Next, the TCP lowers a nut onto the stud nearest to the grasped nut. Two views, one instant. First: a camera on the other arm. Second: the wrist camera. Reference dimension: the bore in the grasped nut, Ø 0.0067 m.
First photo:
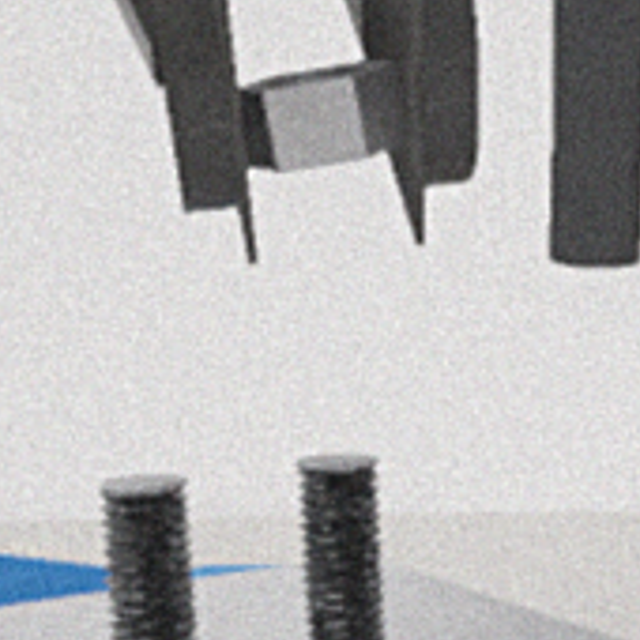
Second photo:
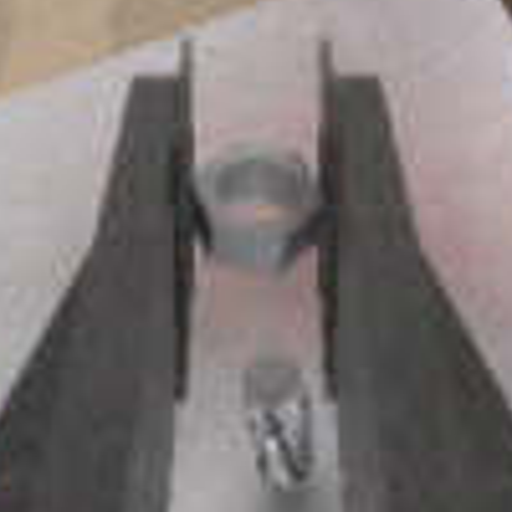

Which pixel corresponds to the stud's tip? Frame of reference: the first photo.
[337, 458]
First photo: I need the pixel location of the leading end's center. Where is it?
[328, 155]
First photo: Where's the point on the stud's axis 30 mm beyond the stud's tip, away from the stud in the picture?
[315, 10]
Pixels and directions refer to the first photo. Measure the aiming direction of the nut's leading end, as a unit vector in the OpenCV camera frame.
[0.15, 0.92, 0.37]
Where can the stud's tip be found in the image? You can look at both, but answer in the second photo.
[273, 380]
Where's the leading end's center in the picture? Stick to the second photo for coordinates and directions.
[253, 229]
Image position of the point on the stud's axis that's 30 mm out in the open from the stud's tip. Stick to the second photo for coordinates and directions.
[243, 211]
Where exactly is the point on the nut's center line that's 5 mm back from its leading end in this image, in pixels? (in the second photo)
[258, 190]
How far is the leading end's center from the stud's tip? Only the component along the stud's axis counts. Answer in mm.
20.5 mm
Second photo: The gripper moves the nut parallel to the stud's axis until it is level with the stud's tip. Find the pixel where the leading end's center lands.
[271, 341]
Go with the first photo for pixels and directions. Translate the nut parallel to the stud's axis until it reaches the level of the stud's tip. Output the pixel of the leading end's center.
[343, 466]
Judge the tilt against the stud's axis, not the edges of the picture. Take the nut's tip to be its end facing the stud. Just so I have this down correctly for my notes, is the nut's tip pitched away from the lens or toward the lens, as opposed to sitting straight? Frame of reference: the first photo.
Away
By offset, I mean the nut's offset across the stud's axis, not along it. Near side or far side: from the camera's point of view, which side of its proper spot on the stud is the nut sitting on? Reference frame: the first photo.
Near side
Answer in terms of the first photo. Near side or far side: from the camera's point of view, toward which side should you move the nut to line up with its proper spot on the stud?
Far side
